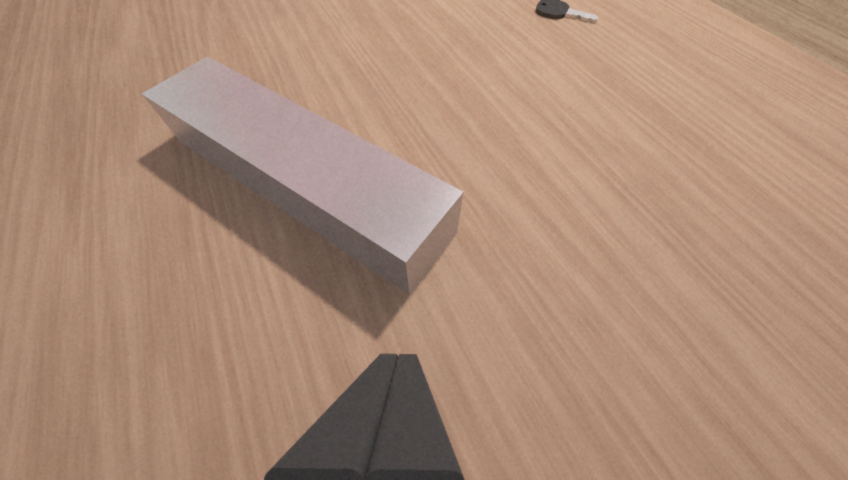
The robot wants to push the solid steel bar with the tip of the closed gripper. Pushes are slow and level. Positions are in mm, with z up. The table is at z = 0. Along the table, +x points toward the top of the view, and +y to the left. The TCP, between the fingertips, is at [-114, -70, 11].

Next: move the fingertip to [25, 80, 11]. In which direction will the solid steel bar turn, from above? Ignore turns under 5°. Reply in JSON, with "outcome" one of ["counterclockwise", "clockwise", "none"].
{"outcome": "none"}
